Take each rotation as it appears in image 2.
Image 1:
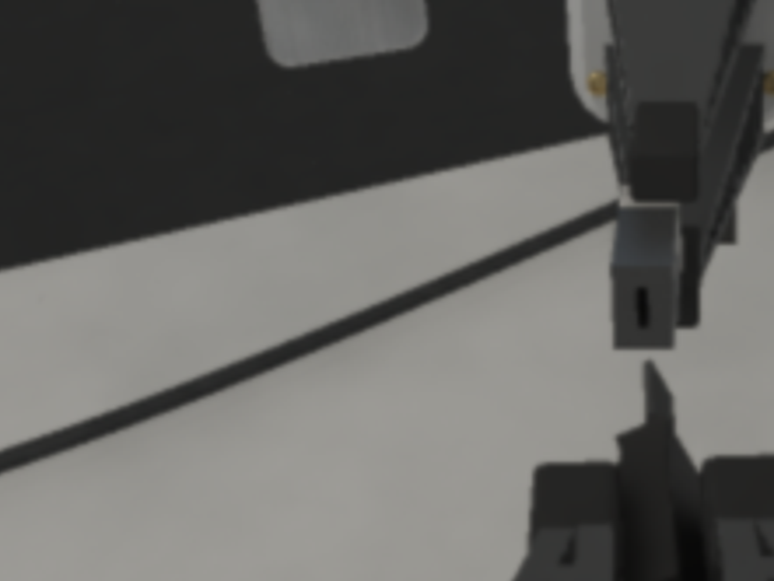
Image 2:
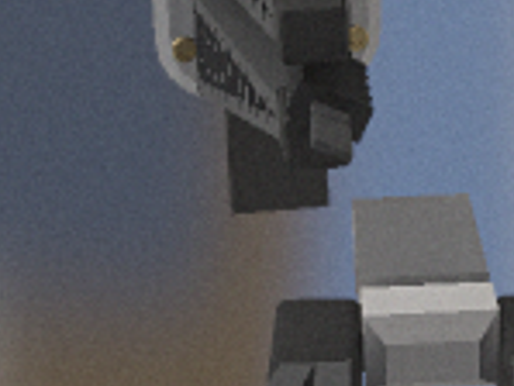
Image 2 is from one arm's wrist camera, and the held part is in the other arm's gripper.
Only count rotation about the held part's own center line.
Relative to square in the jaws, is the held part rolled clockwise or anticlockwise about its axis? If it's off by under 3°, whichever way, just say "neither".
clockwise
